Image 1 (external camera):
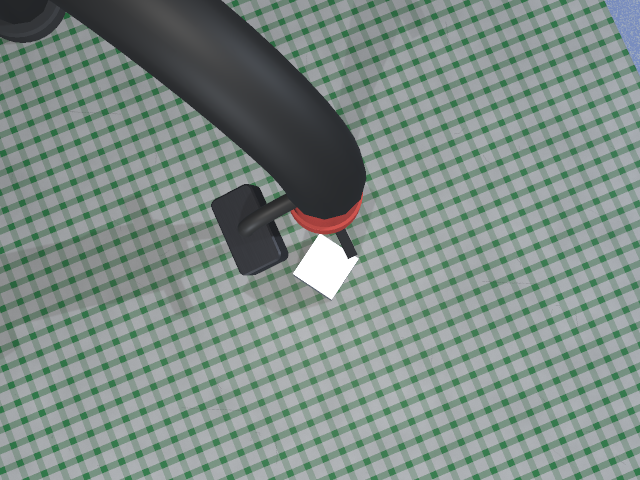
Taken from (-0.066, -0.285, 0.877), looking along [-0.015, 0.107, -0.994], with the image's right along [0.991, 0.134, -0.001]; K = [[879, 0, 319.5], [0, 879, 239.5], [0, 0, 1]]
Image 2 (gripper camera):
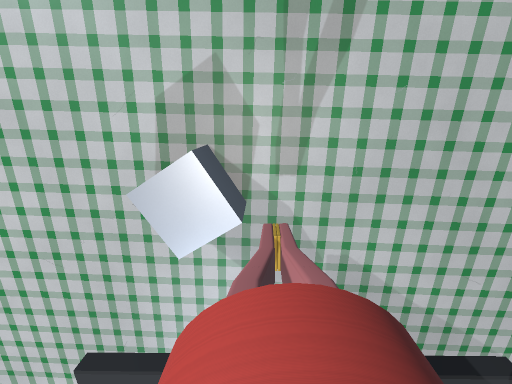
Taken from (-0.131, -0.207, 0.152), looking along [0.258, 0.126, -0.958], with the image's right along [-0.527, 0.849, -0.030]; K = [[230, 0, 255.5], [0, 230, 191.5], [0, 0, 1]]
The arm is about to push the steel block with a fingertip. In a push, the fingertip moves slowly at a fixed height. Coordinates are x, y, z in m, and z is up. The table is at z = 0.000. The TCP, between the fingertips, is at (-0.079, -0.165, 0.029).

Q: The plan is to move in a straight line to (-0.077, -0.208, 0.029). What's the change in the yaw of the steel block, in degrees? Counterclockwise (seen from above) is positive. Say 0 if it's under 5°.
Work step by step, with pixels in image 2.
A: The push goes from (275, 239) to (210, 205).
In image 2, it goes mostly left.
The center of mass is at (193, 198). Projected to the push's height, it's at (188, 205).
The push's line passes above the center of mass.
Pushing left, above the center of mass, turns it counterclockwise.
Answer: 18
